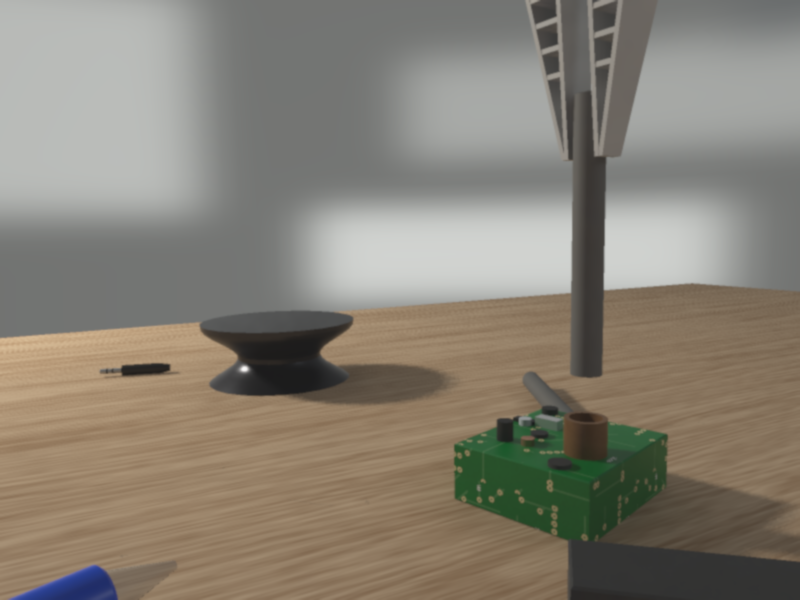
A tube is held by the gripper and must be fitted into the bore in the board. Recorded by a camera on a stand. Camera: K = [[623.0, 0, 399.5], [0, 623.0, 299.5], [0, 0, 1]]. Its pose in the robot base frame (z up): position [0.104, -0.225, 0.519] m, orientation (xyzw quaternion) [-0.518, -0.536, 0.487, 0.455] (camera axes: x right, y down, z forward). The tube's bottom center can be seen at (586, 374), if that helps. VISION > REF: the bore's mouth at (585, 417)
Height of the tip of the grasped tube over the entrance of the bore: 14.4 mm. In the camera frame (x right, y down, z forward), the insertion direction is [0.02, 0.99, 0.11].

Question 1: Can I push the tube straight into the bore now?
Yes. It's lined up and straight, so guide it straight in.

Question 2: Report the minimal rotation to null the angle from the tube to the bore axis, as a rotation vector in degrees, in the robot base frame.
[0, 0, 0]

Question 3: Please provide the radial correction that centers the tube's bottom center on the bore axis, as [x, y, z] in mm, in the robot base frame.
[0.1, 0.1, 0.0]

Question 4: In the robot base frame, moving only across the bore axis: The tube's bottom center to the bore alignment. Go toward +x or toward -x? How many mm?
0 mm

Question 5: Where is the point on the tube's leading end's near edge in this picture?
(586, 377)

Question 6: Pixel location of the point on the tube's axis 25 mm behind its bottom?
(587, 297)

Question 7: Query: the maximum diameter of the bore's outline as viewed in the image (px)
34

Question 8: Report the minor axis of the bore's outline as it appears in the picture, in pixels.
10

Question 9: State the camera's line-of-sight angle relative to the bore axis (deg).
73

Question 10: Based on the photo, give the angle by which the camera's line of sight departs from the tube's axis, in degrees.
77

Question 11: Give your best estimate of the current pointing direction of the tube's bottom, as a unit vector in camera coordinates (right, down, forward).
[0.02, 0.99, 0.11]

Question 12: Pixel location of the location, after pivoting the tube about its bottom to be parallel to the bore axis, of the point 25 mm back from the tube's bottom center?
(587, 297)

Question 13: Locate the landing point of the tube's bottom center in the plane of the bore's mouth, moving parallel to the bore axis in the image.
(585, 417)

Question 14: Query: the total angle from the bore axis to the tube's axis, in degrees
0
